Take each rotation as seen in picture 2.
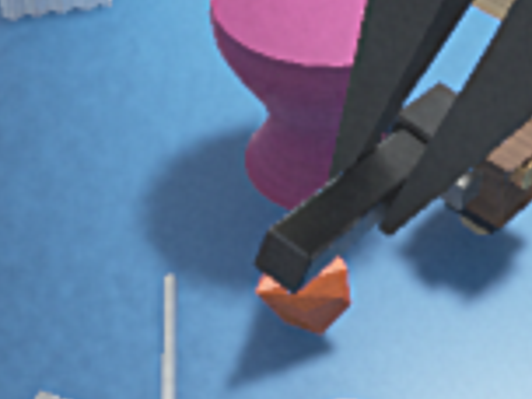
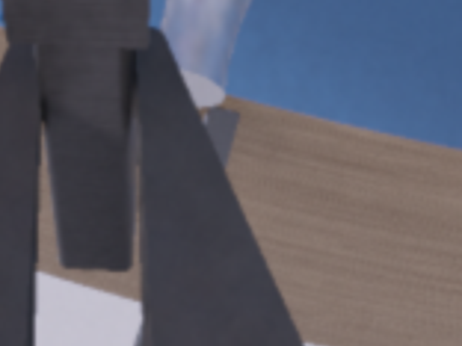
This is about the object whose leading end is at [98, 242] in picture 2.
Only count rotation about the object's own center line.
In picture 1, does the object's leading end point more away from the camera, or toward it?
Toward
